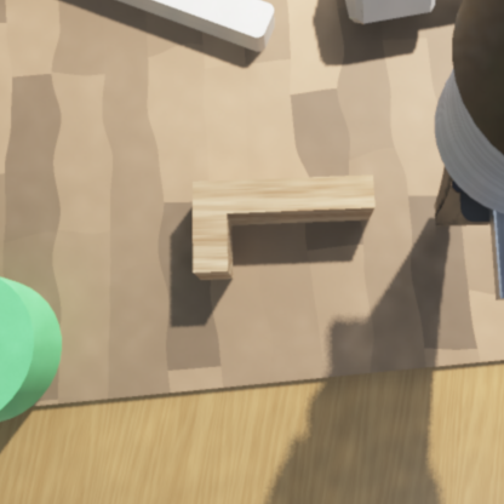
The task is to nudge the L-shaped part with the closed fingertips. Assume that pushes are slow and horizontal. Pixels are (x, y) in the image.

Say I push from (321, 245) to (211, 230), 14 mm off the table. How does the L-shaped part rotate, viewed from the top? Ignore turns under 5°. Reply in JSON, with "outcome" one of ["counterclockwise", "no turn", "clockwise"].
{"outcome": "clockwise"}
